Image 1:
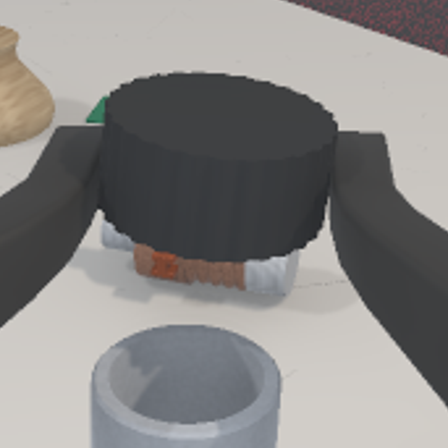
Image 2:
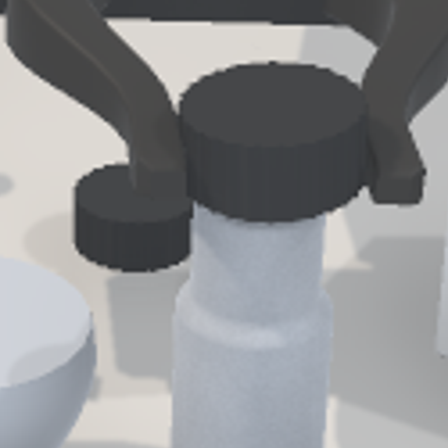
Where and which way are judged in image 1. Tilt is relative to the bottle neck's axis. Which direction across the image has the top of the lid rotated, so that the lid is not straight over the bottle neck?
Right
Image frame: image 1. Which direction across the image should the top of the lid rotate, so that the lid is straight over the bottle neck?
Left
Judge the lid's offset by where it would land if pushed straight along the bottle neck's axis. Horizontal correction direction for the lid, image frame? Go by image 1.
left
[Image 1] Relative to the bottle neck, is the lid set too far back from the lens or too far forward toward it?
Too far back from the lens, 17.1 mm.
